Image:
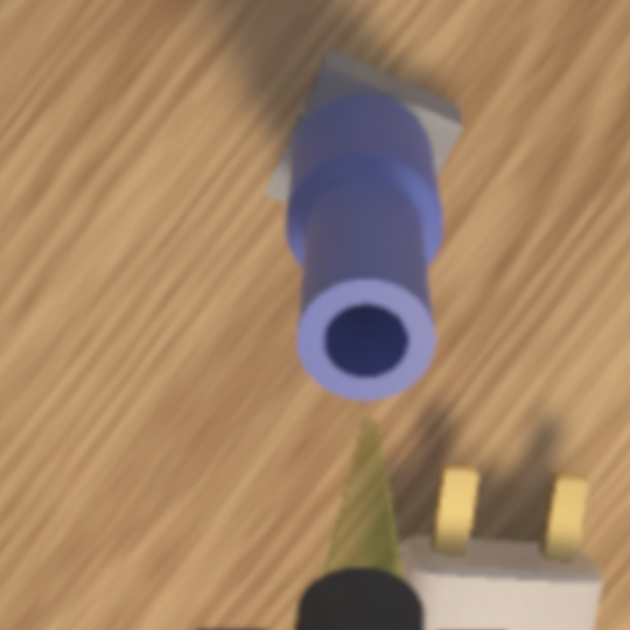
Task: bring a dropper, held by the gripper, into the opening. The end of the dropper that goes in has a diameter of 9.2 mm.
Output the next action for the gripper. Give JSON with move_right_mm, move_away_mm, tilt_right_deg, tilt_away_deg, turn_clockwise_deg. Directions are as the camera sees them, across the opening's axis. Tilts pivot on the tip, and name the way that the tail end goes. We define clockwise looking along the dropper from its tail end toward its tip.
{"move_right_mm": -0.3, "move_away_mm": 0.4, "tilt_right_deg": 2, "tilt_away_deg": 0, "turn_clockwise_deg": 0}

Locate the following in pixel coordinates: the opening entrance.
[366, 341]

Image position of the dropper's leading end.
[369, 424]

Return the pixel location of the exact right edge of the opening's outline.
[409, 340]

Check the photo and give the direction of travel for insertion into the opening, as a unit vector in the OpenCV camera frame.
[0.04, -0.51, 0.86]

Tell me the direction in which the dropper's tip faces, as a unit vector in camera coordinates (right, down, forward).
[0.07, -0.51, 0.86]

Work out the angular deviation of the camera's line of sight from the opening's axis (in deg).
29°

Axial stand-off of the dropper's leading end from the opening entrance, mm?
21 mm

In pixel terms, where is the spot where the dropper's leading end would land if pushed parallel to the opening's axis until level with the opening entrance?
[368, 338]

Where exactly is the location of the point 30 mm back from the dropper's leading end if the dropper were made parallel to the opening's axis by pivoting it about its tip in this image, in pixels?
[371, 587]
